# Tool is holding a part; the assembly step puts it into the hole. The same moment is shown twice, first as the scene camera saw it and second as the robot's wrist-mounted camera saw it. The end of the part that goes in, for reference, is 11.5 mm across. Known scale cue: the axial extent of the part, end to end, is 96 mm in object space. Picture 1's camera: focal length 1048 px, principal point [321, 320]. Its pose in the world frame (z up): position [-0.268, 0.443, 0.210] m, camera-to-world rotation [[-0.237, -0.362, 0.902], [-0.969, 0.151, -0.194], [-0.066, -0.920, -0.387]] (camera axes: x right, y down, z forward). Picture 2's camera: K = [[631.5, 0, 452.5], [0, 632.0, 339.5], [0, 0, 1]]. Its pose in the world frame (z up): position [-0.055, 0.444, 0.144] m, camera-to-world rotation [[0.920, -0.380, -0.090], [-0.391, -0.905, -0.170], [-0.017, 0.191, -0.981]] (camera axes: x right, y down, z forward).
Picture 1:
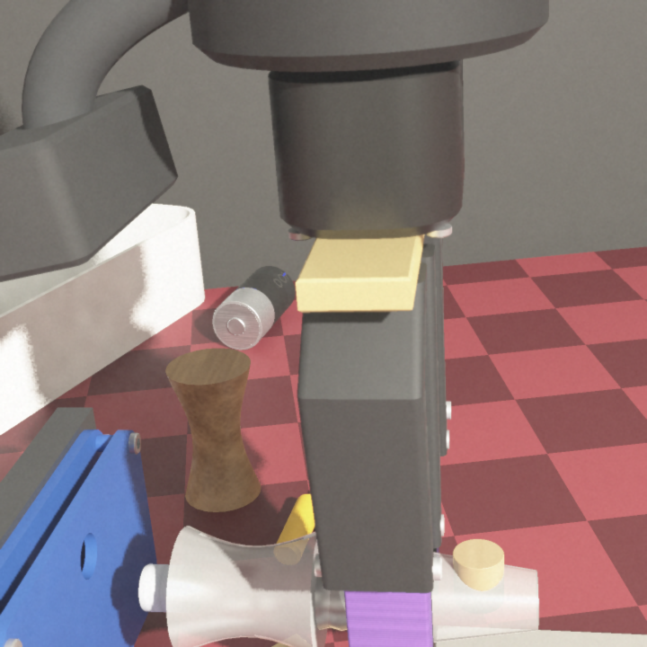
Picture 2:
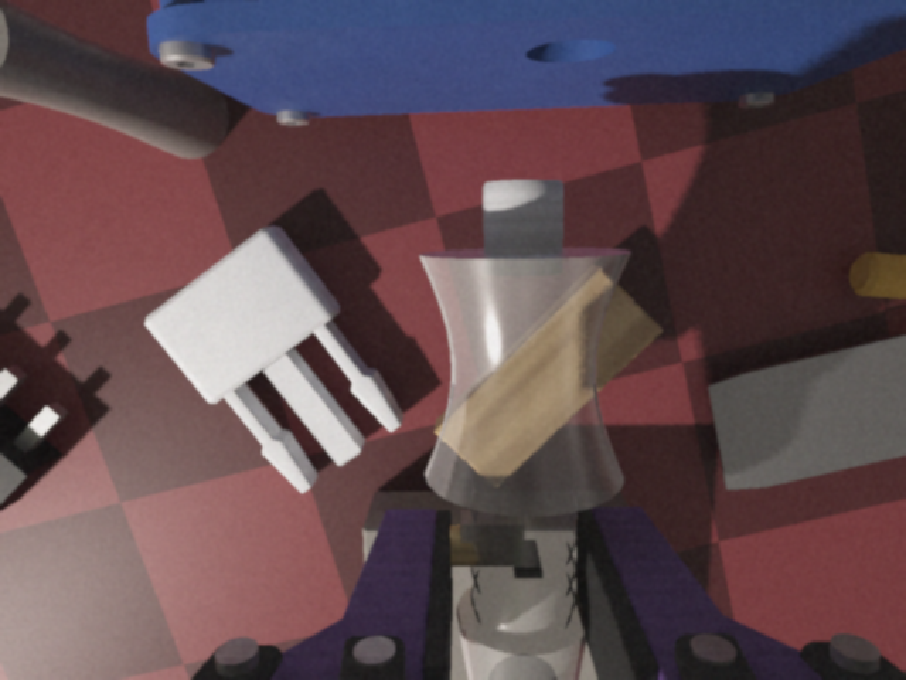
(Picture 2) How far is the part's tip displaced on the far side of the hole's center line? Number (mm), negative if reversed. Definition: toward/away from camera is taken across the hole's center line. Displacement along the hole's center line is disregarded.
3.9
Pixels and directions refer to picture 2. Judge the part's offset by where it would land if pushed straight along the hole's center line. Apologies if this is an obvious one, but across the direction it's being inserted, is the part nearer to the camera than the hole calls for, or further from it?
further
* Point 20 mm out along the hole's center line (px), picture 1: [164, 557]
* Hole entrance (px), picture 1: [88, 556]
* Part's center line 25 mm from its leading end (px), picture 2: [523, 351]
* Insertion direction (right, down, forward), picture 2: [-0.03, -0.98, -0.19]
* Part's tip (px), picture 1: [146, 587]
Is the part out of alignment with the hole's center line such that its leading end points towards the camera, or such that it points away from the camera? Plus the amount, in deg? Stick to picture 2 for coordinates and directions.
0.3 deg away
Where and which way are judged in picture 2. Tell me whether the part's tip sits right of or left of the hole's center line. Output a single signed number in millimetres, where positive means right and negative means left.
-6.5
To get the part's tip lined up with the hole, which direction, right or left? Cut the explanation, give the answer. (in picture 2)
Right
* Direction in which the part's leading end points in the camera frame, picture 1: [-0.99, 0.01, 0.16]
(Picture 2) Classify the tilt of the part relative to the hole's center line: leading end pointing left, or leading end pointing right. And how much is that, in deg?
0.7 deg right
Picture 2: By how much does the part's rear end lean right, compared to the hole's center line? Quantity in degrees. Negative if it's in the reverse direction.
-0.7
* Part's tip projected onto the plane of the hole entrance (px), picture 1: [83, 585]
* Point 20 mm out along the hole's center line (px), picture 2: [569, 207]
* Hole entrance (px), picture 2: [570, 51]
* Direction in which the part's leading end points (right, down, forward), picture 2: [-0.02, -0.98, -0.19]
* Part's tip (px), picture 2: [523, 182]
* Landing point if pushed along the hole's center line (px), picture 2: [521, 62]
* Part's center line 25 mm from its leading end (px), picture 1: [243, 590]
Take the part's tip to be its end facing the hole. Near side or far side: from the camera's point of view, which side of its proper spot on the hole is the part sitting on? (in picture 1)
Near side
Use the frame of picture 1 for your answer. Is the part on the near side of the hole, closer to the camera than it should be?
Yes
